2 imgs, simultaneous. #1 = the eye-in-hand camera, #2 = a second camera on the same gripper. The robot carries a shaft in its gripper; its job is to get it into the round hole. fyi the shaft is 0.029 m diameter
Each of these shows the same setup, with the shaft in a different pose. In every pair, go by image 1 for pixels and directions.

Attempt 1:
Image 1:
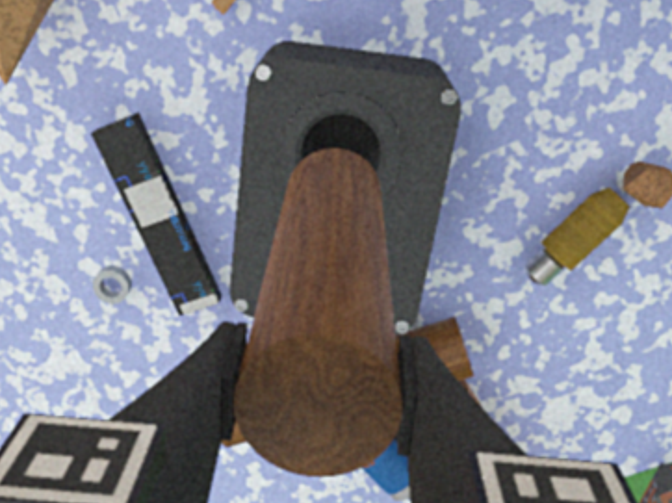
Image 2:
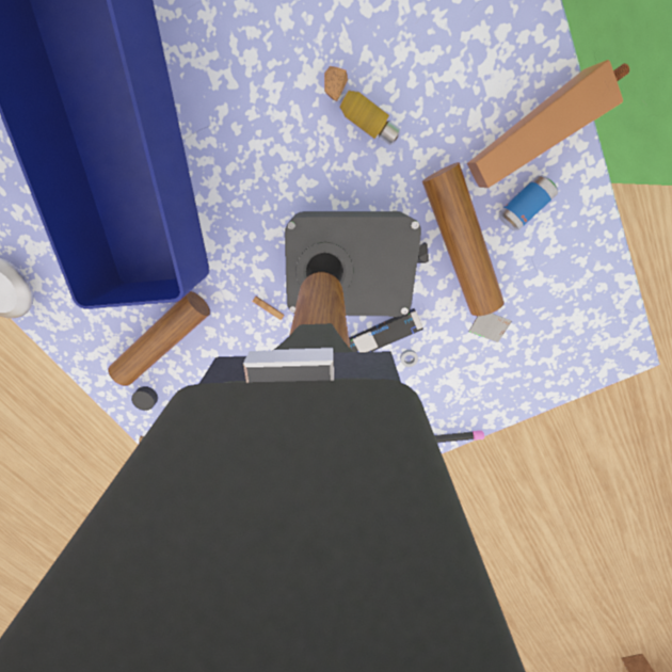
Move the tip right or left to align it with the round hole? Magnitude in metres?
right, 0.0013 m
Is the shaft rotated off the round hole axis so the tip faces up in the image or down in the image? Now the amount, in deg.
0°
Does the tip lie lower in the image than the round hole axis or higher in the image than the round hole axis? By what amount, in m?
higher, 0.0018 m
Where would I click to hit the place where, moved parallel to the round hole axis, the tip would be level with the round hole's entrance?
[337, 151]

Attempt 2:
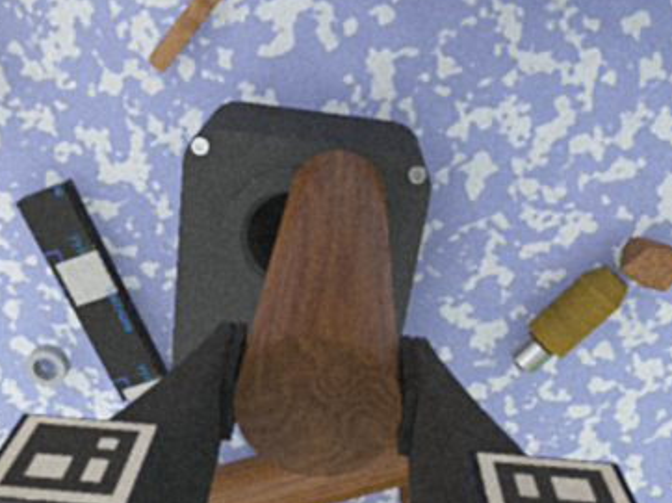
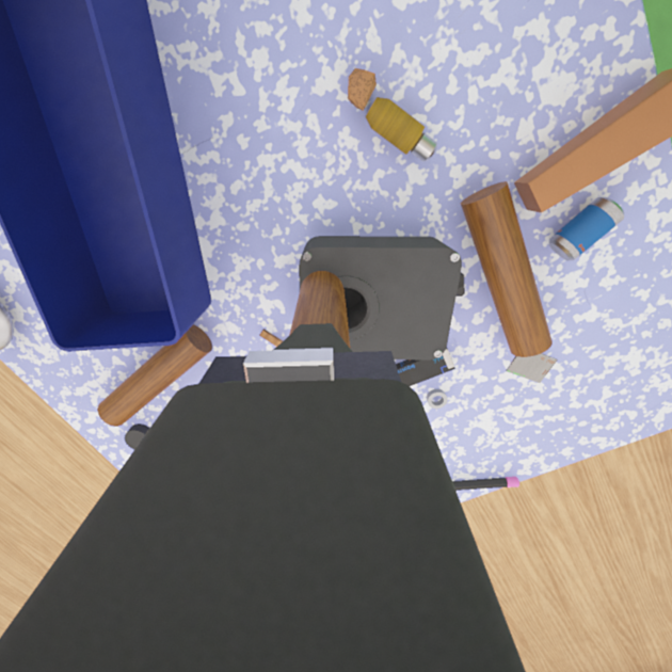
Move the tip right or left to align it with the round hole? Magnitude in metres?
left, 0.0121 m
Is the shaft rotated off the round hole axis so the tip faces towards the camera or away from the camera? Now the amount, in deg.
0°
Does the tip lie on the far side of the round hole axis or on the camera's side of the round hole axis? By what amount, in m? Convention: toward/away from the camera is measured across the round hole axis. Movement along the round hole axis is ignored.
camera's side, 0.0159 m
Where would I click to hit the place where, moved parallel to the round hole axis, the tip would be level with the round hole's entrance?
[337, 196]

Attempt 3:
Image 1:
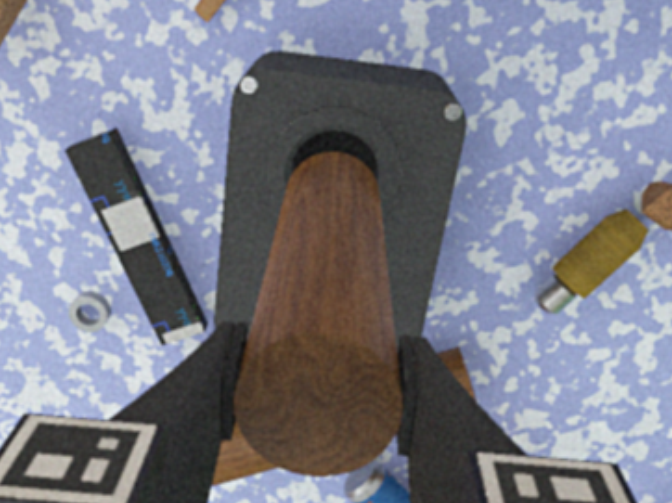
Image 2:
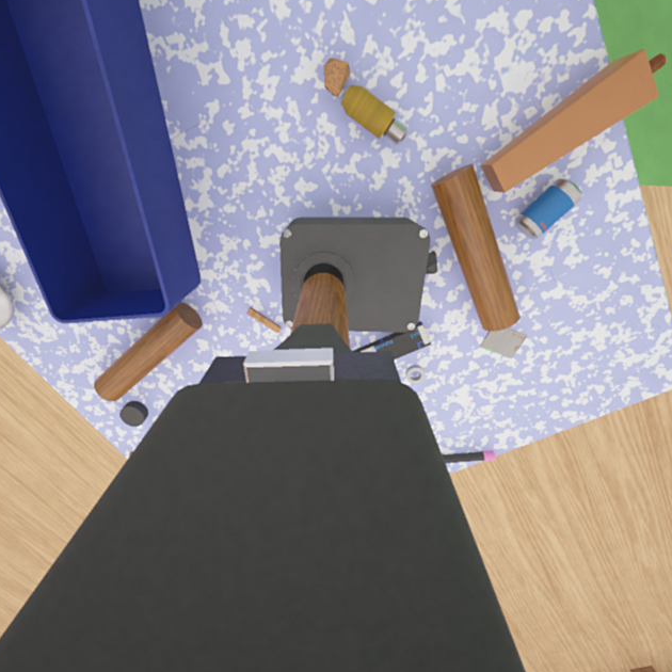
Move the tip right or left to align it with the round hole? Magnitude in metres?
0.0000 m
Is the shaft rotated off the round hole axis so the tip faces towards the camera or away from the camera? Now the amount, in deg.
0°
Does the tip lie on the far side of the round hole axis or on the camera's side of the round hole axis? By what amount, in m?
far side, 0.0002 m
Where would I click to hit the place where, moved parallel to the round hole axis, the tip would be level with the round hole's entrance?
[334, 176]

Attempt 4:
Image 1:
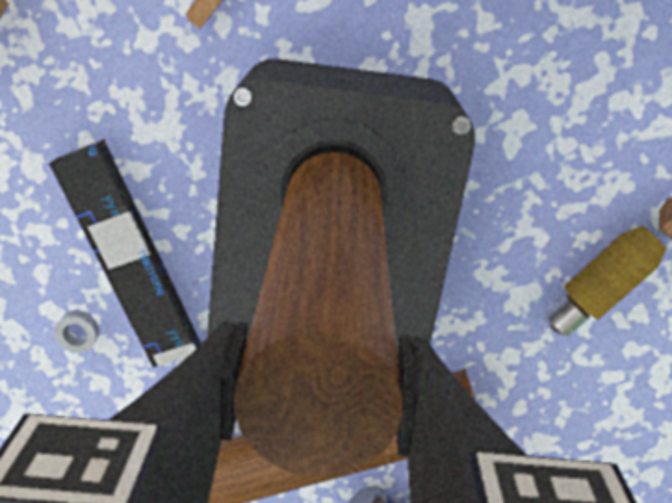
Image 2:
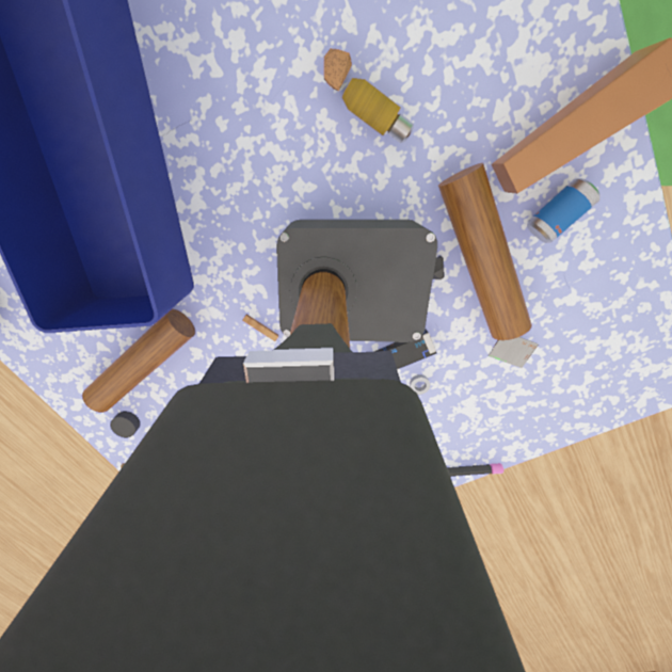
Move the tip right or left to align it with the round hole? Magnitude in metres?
0.0000 m
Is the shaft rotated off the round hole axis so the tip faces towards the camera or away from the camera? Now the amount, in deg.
0°
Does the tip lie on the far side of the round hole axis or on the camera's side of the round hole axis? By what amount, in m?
0.0000 m
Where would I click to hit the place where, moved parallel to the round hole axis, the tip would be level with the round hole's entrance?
[333, 193]
